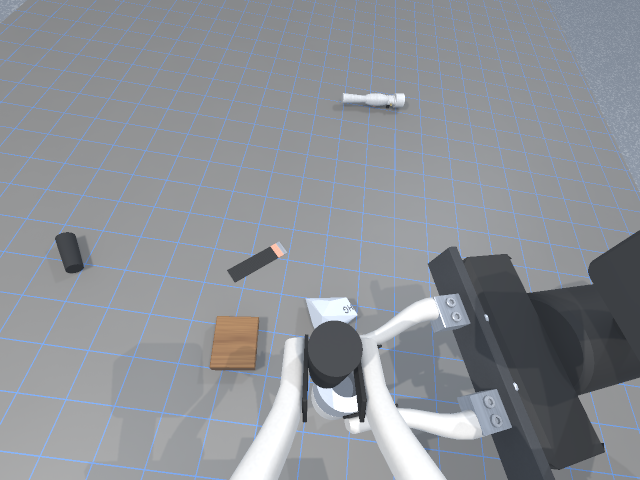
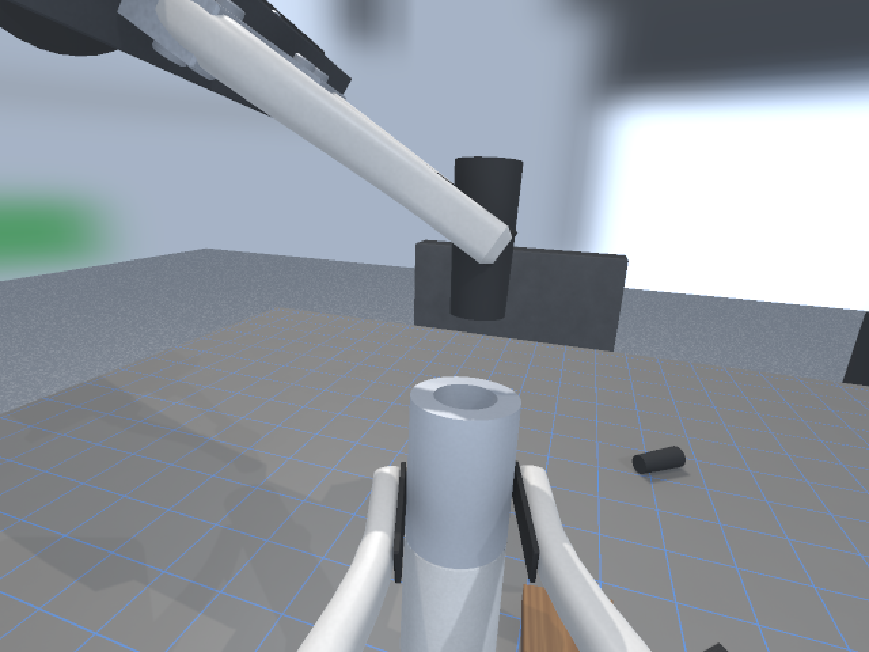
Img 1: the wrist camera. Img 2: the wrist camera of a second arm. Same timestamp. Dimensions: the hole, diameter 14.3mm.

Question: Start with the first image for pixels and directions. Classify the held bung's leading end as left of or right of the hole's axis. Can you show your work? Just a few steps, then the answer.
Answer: Leading end at (326, 369), hole at (346, 377)
Gap along the axis ≈ 16.9 mm
Pushed straight in, it lands at (324, 376)
Its miss has a component of 22.8 px left
Scale that way ≈ 2.5 px/mm
Offset = 22.8 / 2.5 = 9.1 mm
=> Left
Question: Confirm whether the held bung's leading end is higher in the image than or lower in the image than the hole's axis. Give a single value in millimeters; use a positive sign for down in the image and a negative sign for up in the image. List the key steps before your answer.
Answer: Leading end at (326, 369), hole at (346, 377)
Gap along the axis ≈ 16.9 mm
Pushed straight in, it lands at (324, 376)
Its miss has a component of 1.2 px up in the image
Scale that way ≈ 2.68 px/mm
Offset = 1.2 / 2.68 = 0.4 mm
=> -0.4
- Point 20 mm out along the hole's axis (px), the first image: (353, 369)
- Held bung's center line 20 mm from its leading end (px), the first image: (331, 357)
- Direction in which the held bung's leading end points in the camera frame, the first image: [-0.05, 0.50, 0.86]
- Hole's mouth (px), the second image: (465, 396)
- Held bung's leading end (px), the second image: (477, 314)
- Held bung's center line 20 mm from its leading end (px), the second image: (483, 226)
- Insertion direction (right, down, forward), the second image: [-0.05, 0.97, 0.24]
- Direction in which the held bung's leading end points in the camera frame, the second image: [-0.05, 0.97, 0.24]
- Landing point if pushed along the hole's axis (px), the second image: (472, 382)
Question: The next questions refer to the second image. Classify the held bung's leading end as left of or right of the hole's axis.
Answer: Right
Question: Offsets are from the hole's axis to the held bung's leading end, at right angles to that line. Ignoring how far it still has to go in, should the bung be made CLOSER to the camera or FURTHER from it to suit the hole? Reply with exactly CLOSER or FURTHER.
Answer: CLOSER
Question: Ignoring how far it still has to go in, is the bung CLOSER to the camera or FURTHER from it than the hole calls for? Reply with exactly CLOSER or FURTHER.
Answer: FURTHER
